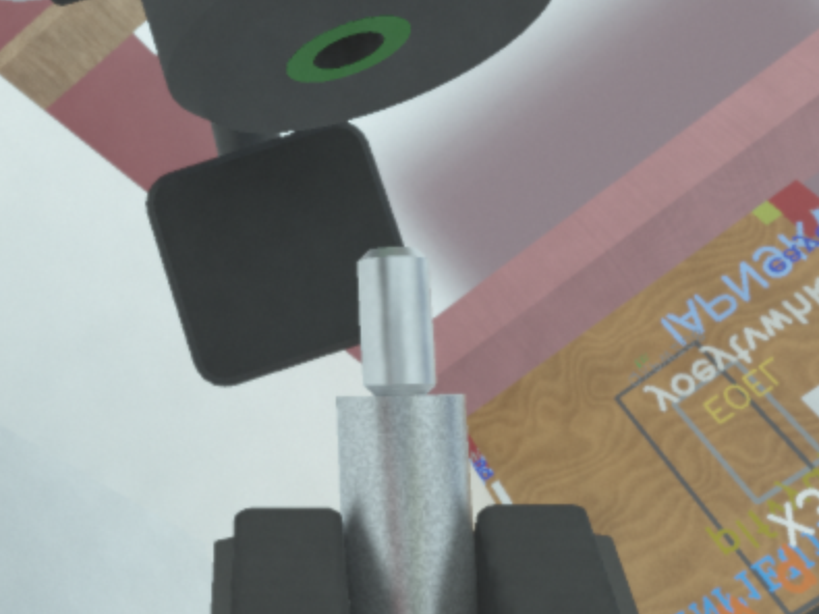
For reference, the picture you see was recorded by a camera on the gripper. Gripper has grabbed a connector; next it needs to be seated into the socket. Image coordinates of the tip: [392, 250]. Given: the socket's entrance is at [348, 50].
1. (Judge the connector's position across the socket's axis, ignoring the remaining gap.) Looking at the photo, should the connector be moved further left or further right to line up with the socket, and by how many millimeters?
Further right, 2.1 mm
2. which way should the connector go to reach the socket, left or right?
right
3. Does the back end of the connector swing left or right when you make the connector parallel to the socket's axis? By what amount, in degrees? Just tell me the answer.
Right, 16.7°
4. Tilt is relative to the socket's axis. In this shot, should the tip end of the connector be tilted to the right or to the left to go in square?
It should be tilted to the left.
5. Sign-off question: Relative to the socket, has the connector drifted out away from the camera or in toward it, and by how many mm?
Out away from the camera, 2.1 mm
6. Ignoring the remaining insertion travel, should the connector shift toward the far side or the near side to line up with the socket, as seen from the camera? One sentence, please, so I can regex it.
It should shift toward the near side.
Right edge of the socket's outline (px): [383, 37]
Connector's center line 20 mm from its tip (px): [406, 521]
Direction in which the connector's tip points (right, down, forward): [-0.02, -0.98, 0.22]
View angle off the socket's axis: 68.0°
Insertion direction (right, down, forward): [-0.29, -0.91, 0.29]
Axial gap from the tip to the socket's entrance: 16.1 mm
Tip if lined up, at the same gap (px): [417, 236]
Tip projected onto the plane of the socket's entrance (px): [327, 68]
